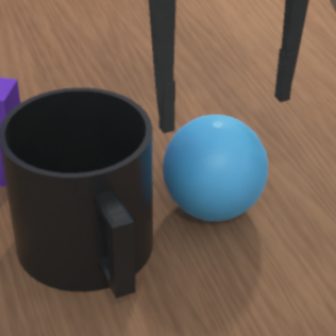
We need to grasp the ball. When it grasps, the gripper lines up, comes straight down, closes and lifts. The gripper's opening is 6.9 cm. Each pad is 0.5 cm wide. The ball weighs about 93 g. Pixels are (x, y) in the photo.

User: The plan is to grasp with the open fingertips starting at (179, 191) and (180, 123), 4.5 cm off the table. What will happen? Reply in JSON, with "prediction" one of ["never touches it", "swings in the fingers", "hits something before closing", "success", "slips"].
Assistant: {"prediction": "slips"}
